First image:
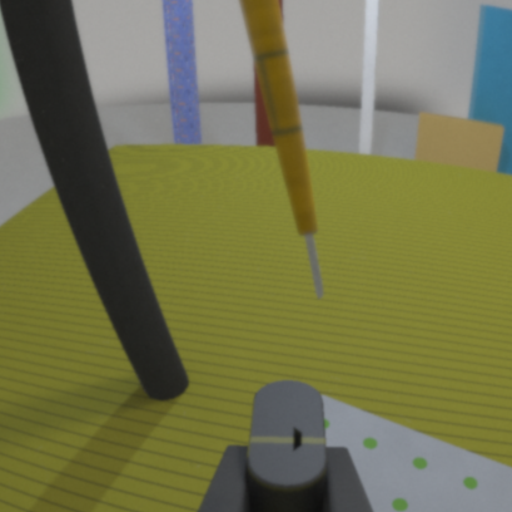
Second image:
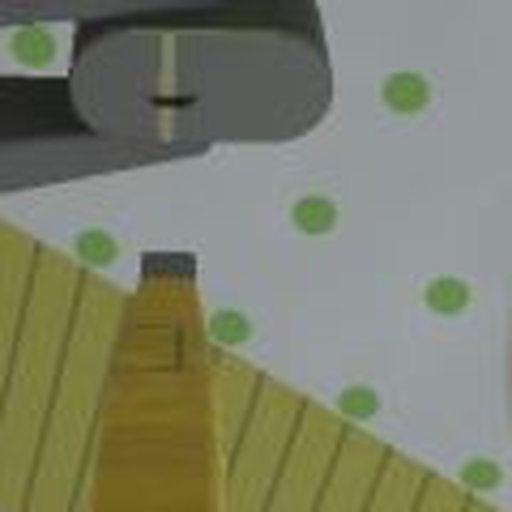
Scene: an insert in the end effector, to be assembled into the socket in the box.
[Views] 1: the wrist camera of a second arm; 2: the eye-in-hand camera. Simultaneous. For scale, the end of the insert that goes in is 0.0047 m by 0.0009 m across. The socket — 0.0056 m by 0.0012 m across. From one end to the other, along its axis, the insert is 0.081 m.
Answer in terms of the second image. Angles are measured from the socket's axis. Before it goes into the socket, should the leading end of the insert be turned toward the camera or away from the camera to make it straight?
toward
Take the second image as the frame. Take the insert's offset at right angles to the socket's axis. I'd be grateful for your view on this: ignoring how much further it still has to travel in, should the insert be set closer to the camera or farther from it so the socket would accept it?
closer
